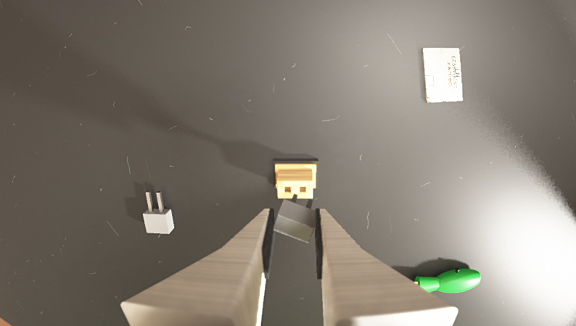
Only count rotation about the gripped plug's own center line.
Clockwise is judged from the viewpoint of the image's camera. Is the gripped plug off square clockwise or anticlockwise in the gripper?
Clockwise
